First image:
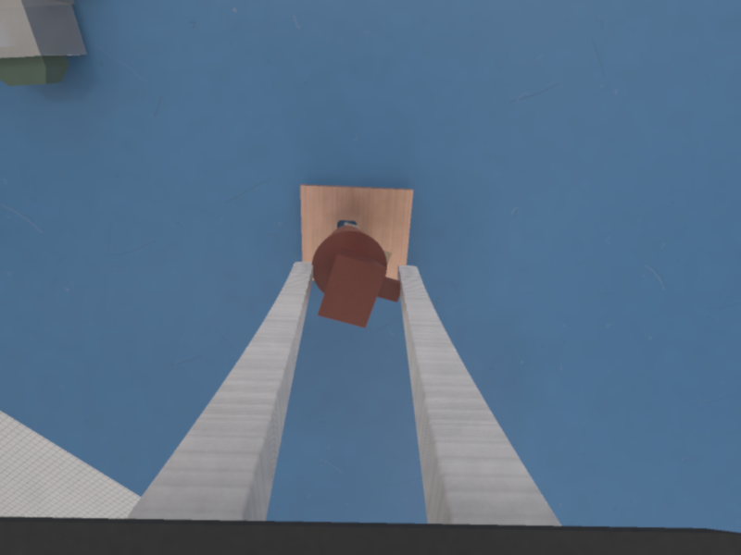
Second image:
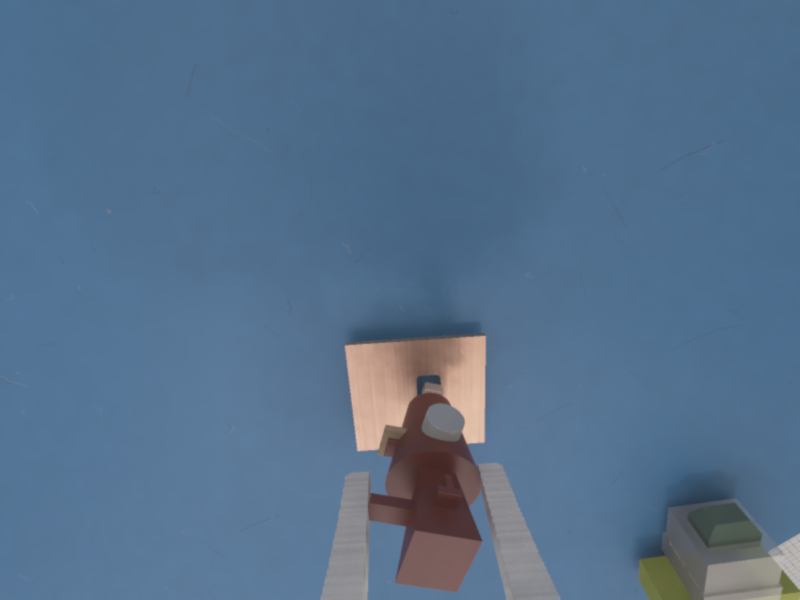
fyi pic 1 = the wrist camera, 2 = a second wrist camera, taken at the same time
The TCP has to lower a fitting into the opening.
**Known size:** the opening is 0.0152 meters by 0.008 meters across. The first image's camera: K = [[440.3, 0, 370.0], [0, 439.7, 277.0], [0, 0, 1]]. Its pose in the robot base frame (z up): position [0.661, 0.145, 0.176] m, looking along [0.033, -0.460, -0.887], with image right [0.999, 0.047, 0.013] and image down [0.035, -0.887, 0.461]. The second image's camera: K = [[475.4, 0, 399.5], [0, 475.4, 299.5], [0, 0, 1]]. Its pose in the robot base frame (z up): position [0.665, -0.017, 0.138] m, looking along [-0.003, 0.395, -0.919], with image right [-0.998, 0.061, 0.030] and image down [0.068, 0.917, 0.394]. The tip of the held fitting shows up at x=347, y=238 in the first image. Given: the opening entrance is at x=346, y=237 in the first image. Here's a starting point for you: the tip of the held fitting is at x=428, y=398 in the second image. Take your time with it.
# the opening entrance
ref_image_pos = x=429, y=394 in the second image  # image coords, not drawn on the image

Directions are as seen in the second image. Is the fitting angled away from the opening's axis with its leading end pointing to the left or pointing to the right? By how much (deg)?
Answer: Right, 4°

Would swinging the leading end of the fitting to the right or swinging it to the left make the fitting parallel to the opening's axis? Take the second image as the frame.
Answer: Left

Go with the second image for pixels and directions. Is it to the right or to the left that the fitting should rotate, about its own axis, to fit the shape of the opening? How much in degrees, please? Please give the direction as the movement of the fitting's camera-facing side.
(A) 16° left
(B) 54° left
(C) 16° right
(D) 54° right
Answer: A

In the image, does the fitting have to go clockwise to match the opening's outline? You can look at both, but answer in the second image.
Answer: No.

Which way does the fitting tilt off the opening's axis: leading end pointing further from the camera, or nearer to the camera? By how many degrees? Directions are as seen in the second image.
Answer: Nearer, 6°

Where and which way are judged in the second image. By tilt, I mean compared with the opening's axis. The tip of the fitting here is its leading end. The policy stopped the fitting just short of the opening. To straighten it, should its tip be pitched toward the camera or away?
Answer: Its tip should be pitched away from the camera.

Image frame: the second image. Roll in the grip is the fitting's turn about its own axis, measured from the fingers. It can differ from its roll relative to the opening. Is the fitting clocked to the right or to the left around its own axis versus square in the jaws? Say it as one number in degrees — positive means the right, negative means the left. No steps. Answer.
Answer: 16
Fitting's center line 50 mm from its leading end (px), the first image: x=351, y=285
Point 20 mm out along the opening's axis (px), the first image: x=344, y=257
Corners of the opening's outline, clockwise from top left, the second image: x=416, y=376, x=440, y=374, x=441, y=412, x=418, y=414
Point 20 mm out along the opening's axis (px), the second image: x=434, y=434
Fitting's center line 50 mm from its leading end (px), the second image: x=435, y=539
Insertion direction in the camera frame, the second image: [-0.03, -0.39, 0.92]
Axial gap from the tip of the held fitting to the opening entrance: 1.7 mm
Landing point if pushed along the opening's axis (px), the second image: x=428, y=395
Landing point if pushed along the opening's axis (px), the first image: x=347, y=237

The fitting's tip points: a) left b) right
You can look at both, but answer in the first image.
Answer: a
